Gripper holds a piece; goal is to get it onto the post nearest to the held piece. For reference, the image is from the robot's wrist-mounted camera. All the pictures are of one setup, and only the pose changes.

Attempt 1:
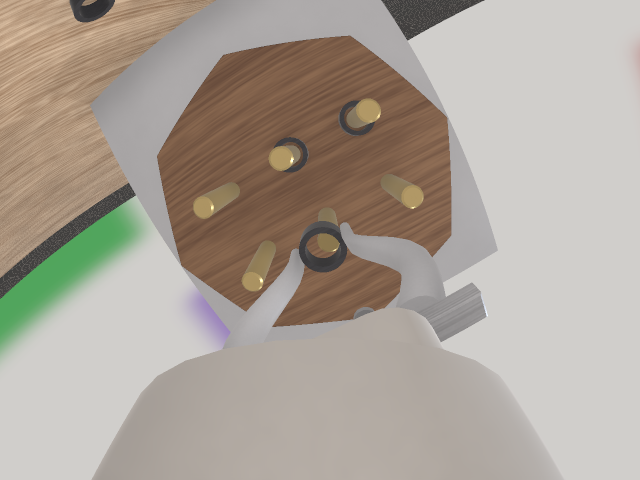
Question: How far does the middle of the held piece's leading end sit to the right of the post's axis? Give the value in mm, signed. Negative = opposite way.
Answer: -4
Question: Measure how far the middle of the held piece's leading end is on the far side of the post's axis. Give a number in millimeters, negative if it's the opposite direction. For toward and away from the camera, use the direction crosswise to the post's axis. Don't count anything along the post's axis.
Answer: -1
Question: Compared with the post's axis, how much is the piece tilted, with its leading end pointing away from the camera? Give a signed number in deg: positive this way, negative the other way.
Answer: 0
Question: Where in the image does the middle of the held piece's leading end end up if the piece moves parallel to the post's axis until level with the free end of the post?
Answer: (322, 241)

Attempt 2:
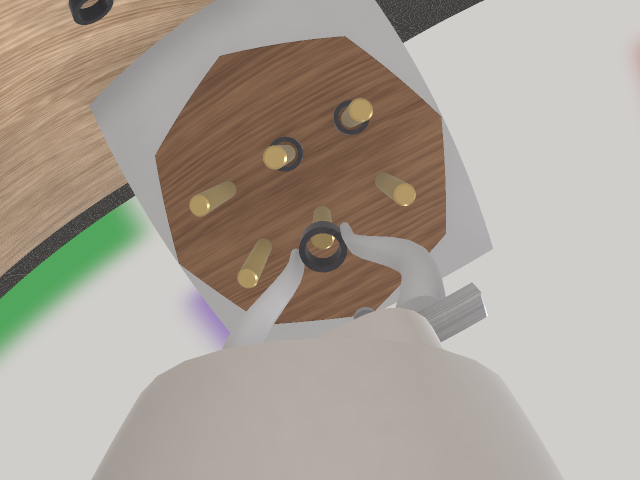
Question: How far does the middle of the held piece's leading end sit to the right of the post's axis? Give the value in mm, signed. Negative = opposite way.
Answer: 0
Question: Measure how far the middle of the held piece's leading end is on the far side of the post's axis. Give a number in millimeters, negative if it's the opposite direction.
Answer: 0
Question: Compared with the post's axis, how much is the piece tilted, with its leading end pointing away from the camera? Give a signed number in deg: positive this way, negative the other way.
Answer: 0
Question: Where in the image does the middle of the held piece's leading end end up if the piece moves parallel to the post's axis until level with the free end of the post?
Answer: (322, 239)

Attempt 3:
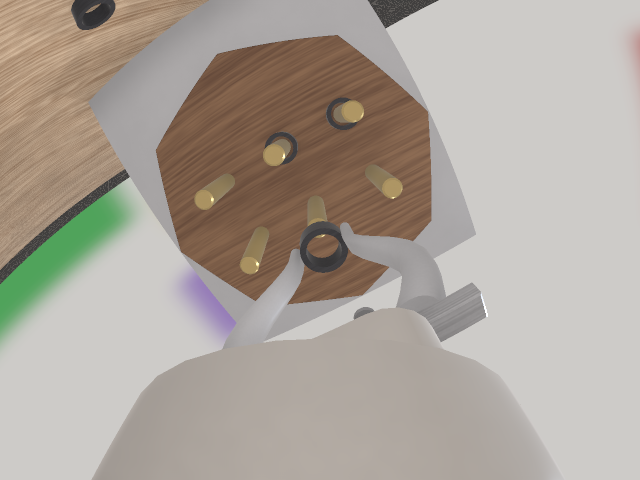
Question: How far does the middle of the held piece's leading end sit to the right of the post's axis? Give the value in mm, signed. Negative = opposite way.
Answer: 2
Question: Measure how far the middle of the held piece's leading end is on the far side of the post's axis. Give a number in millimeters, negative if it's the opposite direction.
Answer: -1
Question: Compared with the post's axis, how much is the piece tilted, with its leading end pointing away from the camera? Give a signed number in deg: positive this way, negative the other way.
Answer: 1
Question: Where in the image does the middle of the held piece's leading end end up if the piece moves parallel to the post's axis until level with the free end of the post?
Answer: (320, 227)

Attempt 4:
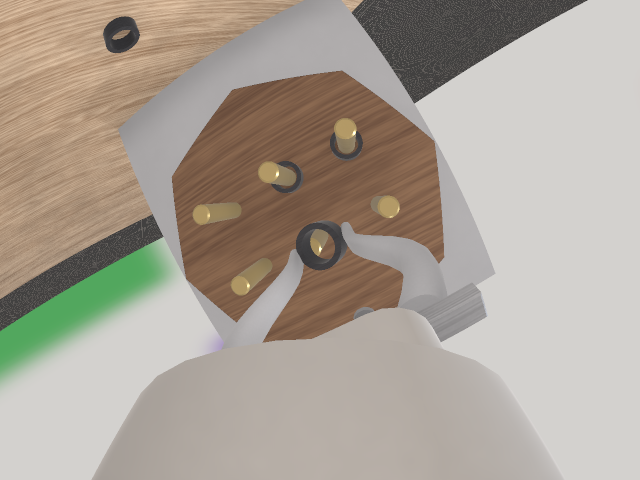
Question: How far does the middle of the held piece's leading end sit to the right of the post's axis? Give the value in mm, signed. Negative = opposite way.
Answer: 11
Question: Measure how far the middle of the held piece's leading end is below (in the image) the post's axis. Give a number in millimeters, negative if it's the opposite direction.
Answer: -6
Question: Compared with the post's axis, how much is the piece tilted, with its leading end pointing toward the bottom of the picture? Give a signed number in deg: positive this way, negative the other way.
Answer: -2
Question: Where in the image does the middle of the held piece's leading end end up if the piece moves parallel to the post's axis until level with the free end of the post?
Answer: (327, 239)

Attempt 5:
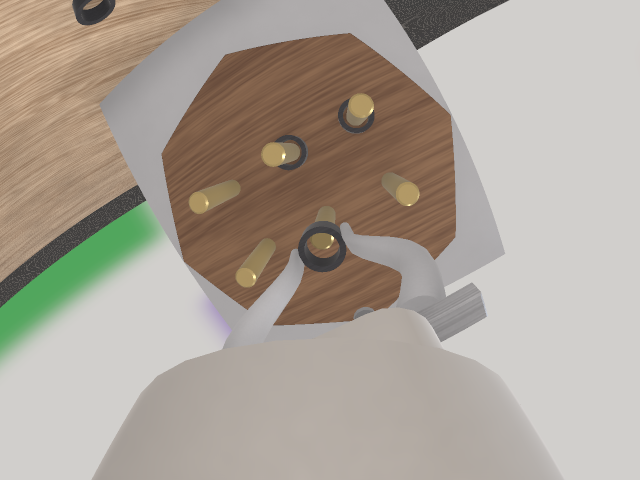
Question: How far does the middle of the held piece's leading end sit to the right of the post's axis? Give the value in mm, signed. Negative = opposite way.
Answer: 1
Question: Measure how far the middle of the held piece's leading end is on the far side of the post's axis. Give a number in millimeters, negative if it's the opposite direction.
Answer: 2
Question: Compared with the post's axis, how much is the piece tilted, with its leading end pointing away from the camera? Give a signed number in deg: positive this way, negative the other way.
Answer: 0
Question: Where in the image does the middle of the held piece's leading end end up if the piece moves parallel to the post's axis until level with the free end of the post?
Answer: (323, 242)

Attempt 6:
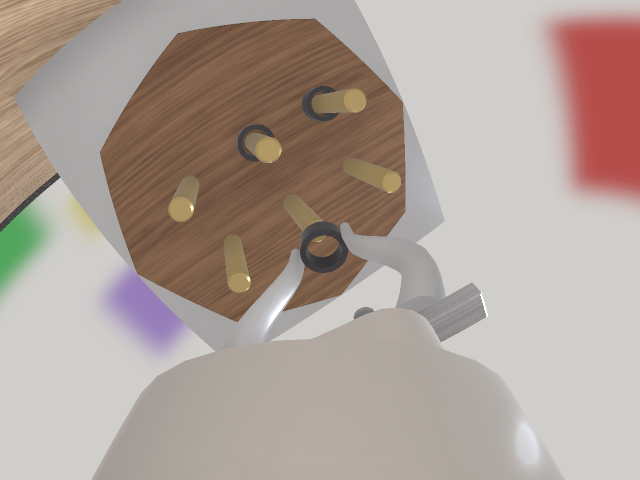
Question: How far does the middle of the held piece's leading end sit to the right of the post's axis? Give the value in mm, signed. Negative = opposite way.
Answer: 1
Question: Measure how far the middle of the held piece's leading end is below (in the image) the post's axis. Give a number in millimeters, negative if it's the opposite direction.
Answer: 4
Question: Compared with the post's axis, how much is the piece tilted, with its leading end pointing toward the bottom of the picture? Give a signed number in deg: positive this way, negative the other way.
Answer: 0
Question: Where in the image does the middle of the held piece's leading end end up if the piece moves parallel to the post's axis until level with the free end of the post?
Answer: (319, 238)

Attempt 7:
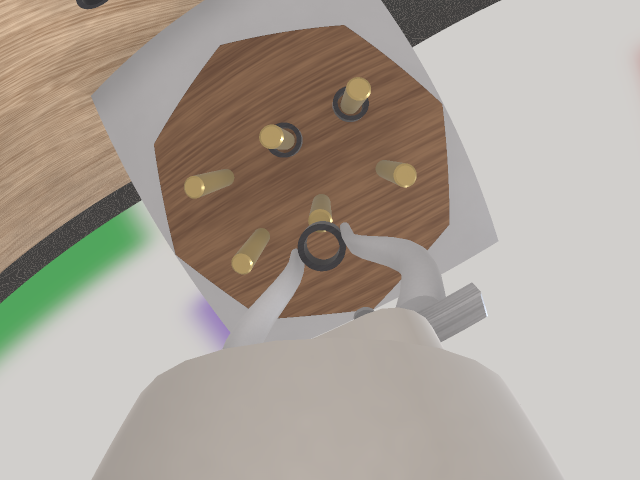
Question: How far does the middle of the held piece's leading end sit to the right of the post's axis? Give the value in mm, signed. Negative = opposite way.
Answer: 2
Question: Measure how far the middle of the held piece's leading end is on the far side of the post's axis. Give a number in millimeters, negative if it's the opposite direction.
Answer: 12
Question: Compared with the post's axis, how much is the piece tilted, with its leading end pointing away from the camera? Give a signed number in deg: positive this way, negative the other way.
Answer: 6
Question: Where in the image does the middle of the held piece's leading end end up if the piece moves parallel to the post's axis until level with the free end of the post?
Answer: (323, 242)

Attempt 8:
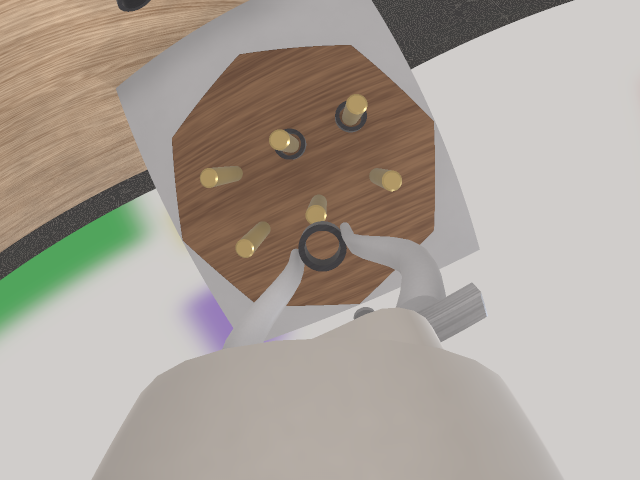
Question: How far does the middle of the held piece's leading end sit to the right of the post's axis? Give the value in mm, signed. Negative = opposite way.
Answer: 5
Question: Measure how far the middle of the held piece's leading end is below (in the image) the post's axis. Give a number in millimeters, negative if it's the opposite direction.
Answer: 11
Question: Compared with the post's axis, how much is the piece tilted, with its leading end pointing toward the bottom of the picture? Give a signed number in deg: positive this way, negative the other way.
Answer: 4
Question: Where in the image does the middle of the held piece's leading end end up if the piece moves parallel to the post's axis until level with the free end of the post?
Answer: (323, 231)
